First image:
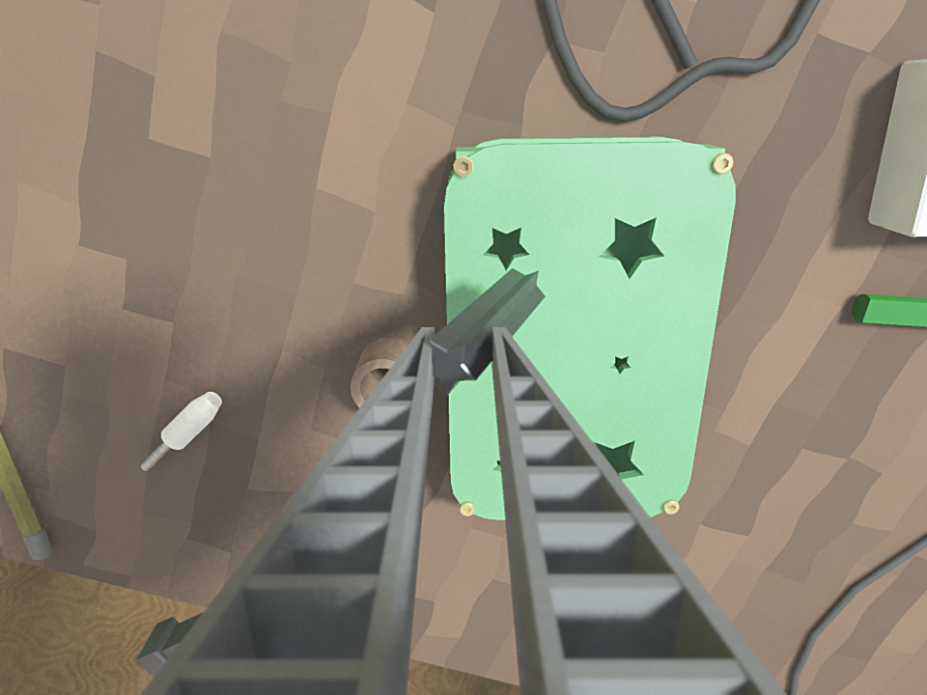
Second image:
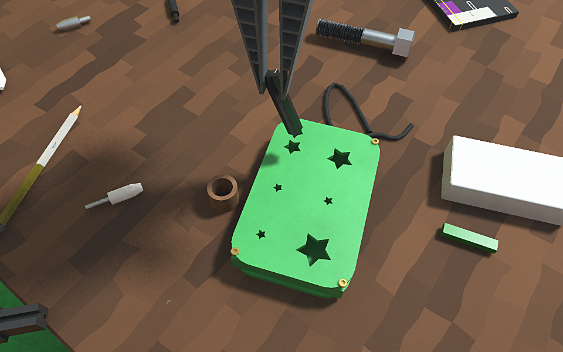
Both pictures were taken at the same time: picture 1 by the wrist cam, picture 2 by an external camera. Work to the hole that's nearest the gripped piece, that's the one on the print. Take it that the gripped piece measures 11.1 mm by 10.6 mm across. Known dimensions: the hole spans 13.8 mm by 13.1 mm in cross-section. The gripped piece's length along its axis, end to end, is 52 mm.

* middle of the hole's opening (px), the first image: [506, 247]
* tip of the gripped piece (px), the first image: [525, 286]
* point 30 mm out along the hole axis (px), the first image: [514, 277]
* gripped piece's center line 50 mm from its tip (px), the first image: [451, 362]
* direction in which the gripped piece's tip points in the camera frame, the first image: [0.36, -0.36, 0.86]
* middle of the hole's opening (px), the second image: [292, 146]
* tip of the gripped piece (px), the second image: [296, 132]
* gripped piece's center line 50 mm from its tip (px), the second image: [271, 76]
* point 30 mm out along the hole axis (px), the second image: [294, 120]
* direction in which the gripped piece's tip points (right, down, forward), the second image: [0.33, 0.60, 0.73]
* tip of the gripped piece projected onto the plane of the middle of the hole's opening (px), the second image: [295, 152]
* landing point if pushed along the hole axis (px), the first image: [517, 262]
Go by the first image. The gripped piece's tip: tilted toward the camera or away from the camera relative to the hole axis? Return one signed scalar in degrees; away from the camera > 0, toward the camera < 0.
+7
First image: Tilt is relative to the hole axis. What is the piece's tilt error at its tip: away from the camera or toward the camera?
The tip is off by 7° away from the camera.
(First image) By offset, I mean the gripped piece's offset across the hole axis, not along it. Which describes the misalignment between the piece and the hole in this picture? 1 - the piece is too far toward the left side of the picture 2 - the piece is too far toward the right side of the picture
2
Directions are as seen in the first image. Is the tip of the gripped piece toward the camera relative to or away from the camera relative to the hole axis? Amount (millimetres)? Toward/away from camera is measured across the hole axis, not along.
away, 5.3 mm
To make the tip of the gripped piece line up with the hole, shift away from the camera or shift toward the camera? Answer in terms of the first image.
toward
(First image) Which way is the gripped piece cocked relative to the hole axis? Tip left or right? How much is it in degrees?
right, 20°
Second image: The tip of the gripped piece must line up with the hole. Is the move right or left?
left
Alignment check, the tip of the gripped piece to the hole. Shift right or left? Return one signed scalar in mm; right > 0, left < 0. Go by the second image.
-2.1
